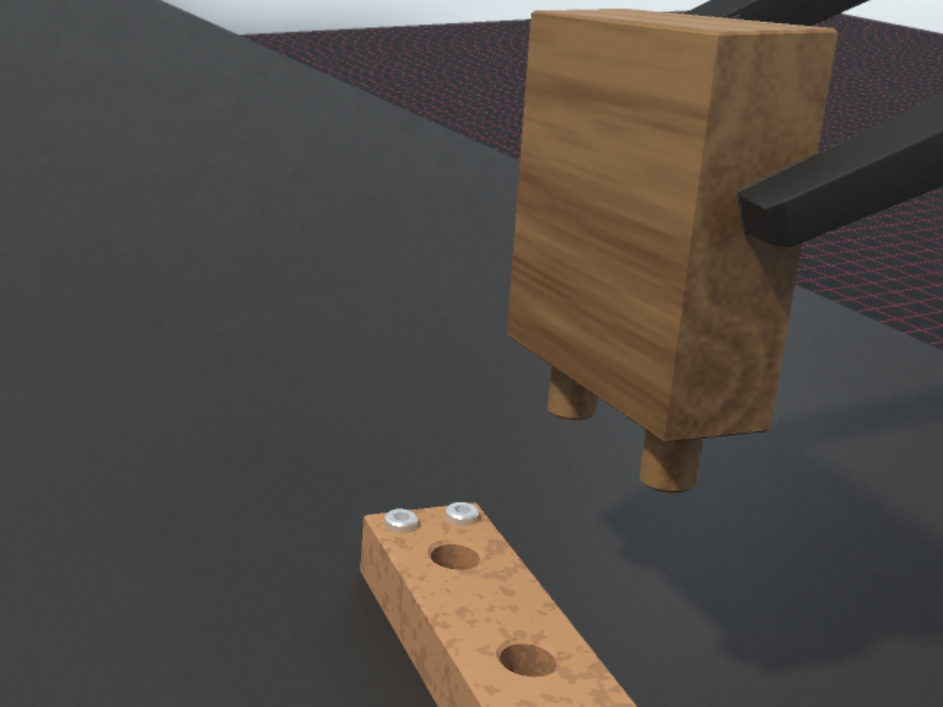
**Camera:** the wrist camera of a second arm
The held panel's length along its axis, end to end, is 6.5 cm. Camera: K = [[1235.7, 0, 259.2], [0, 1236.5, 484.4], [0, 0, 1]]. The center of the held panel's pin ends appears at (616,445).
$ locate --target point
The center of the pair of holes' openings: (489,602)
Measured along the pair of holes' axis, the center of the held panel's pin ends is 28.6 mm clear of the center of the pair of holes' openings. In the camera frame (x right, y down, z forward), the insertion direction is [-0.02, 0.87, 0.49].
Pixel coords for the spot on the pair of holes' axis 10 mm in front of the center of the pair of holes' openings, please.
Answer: (496,552)

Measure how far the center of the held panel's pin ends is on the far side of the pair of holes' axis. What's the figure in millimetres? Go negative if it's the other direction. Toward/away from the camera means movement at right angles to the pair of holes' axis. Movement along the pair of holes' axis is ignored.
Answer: 8.3

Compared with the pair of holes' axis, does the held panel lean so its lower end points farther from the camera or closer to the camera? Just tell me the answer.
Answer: Closer

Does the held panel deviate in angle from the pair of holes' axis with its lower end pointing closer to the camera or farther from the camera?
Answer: Closer

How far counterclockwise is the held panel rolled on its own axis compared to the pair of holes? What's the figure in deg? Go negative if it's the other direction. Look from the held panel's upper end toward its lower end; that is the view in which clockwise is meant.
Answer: 0

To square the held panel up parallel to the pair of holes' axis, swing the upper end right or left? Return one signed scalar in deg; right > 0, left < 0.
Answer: 3

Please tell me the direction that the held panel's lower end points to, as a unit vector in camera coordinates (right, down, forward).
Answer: [0.01, 0.91, 0.40]

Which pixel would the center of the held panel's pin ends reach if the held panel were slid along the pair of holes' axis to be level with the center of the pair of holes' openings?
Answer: (590,592)

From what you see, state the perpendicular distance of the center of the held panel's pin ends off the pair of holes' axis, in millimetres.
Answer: 18.4
